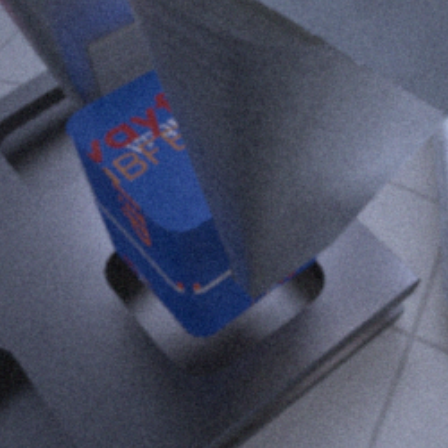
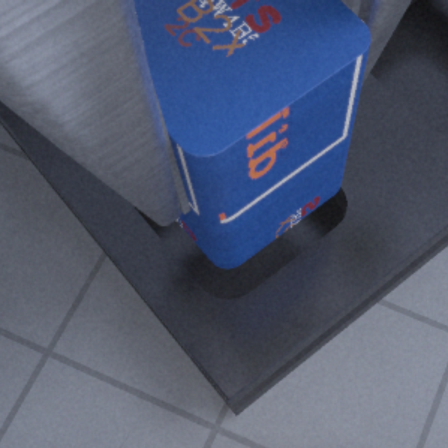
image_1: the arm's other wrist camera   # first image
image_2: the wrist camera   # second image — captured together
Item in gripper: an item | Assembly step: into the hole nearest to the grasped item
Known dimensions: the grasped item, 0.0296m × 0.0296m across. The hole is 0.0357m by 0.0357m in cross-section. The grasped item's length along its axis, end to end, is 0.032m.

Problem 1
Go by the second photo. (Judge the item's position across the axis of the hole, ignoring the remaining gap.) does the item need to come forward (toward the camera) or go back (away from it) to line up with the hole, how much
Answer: back, 1 mm
